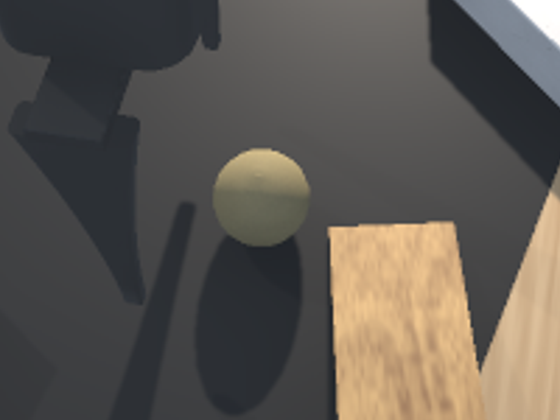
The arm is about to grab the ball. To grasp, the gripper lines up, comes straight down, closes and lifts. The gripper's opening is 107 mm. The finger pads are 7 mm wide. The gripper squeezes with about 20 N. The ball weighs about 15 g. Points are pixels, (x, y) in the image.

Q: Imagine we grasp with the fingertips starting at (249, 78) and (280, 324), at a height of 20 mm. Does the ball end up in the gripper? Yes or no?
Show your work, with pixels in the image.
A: Way in: clear.
The fingers overlap it by 16 mm from their tips.
Width at the pads: 35 mm
Once gripped, the pads press on it about 10° from head-on.
Weight: about 15 g
Center of mass: (261, 197), 1 mm horizontally from the middle of where it's gripped
The pads can hold that.
Answer: Yes
